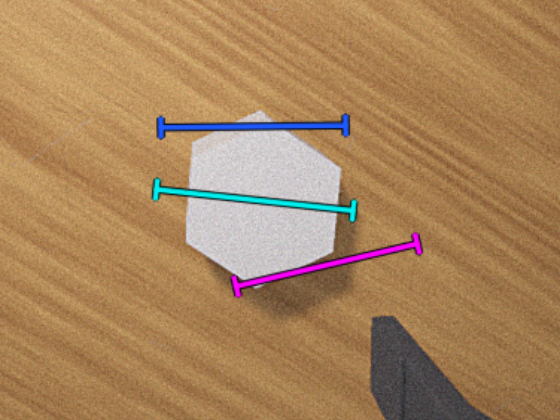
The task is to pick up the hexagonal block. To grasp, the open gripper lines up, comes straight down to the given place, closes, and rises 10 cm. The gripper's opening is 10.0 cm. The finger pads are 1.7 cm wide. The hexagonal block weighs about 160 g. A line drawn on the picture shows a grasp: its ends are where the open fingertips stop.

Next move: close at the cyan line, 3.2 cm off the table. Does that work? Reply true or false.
true
